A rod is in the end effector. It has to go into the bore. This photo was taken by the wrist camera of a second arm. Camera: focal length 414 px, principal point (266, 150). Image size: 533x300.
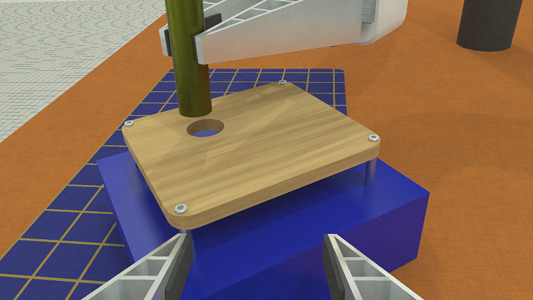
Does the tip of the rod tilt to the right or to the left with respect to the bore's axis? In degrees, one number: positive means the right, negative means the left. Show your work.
Tip at (195, 110)
50 mm back along its center line: (185, 16)
If it were straight, that would be at (181, 17)
The difference has a component of 4.2 px to the right
At about 2.09 px/mm, that's 4.2 / 2.09 = 2.0 mm
Its top leans asin(2.0 / 50) = 2° that way, so its tip points to the left
So: -2
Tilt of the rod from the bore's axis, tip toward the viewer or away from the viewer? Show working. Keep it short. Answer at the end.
If it were straight, the rod would be seen about 65° from end-on
It's seen about 67° from end-on
Its top leans 67 - 65 = 2° away from the viewer, so its tip points toward the viewer
So: toward
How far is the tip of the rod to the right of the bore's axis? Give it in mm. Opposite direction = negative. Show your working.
Tip at (195, 110), bore at (205, 127)
Gap along the axis ≈ 13.0 mm
Pushed straight in, it lands at (198, 131)
Its miss has a component of 6.9 px to the left
Scale that way ≈ 1.78 px/mm
Offset = 6.9 / 1.78 = 3.9 mm
So: -3.9
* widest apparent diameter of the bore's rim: 38 px
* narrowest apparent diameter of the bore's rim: 18 px
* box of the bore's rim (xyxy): [186, 118, 224, 137]
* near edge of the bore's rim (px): (206, 136)
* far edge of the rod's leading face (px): (194, 104)
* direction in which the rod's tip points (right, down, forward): [0.02, 0.87, 0.49]
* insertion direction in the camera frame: [0.05, 0.85, 0.53]
